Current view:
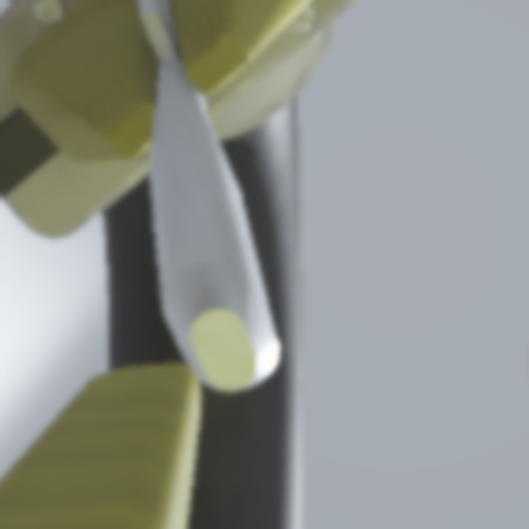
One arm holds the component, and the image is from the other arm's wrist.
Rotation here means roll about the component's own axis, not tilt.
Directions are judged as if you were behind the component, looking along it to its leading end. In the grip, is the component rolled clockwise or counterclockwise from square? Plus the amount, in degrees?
18 deg counterclockwise
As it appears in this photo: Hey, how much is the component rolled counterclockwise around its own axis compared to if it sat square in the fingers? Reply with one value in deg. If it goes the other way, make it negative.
-18
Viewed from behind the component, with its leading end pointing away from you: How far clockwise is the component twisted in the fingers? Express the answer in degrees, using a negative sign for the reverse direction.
-18
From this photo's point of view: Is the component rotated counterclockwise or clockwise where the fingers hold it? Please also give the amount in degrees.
18 deg clockwise
